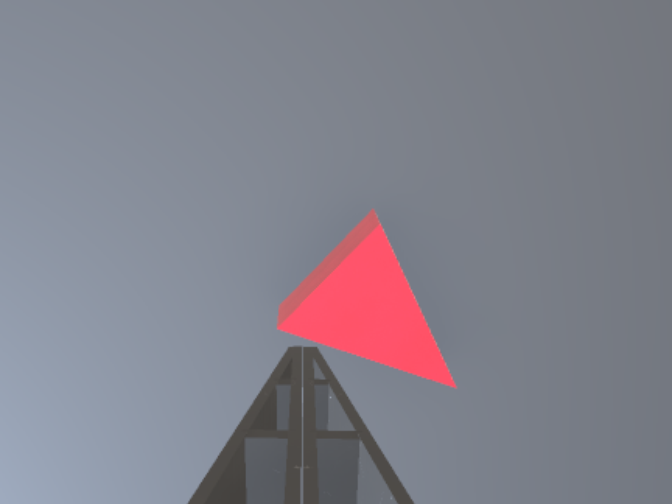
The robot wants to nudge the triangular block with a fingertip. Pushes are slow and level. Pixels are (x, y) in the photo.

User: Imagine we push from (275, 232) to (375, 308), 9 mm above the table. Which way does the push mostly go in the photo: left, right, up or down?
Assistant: right

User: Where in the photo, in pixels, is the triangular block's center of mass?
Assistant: (369, 304)

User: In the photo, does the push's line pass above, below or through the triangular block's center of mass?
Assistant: Through it

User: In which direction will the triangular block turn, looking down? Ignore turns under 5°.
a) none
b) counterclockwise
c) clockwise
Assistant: a
